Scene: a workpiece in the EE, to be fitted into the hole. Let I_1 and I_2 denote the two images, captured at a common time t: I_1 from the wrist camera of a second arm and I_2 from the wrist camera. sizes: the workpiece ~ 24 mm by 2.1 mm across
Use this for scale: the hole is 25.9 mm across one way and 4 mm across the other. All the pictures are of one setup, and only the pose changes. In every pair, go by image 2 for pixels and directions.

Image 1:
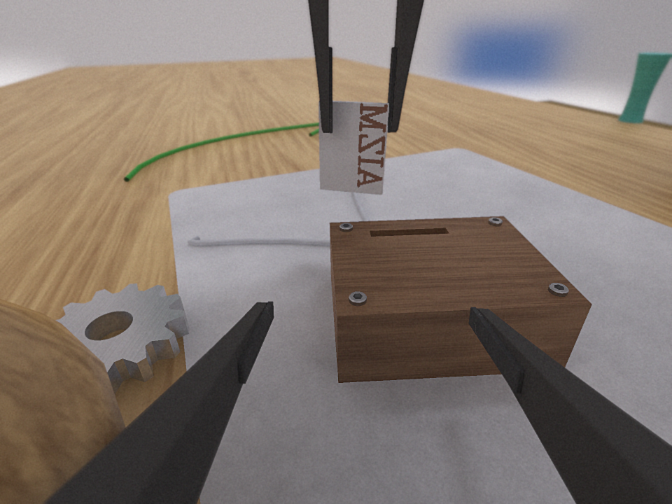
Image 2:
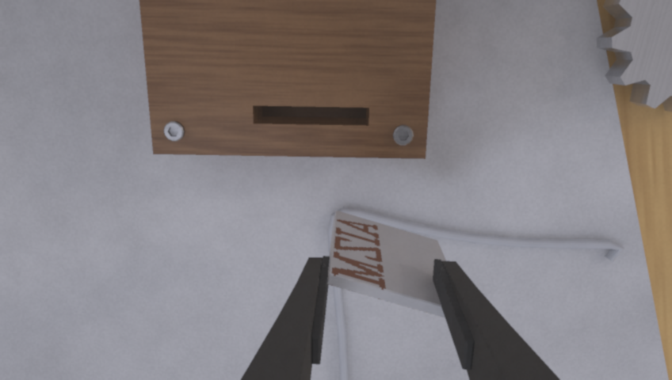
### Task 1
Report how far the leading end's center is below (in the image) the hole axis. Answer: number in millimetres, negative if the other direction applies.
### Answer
+25
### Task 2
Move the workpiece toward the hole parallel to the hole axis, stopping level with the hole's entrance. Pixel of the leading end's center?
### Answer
[383, 221]
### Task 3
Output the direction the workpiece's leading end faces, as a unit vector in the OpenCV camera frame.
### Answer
[0.03, -0.28, 0.96]

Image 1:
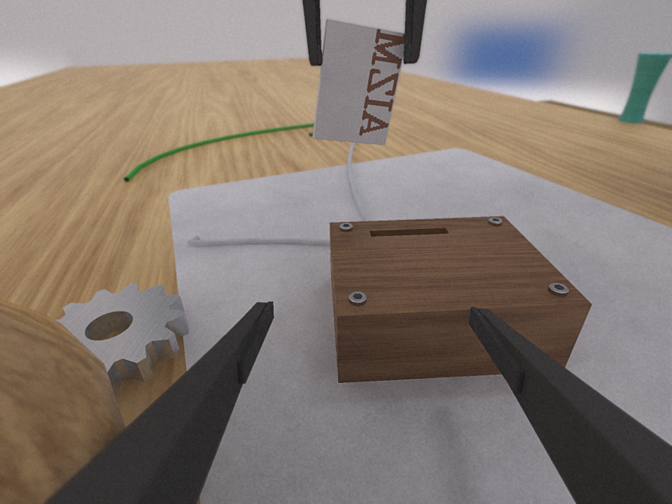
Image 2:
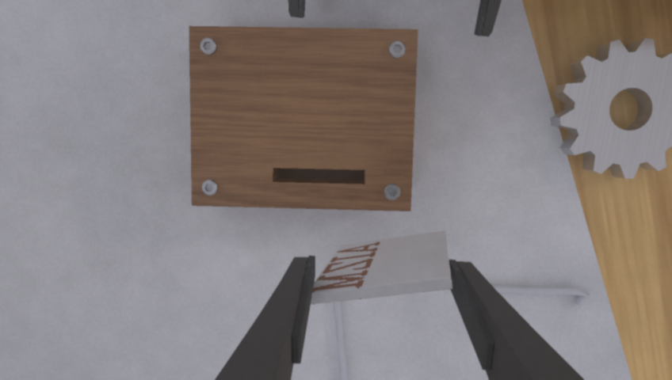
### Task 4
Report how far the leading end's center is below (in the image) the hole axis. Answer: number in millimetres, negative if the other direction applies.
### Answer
+13
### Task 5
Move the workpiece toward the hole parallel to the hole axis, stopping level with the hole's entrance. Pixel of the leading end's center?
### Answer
[384, 220]
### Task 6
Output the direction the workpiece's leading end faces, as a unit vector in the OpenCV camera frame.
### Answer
[0.19, -0.15, 0.97]
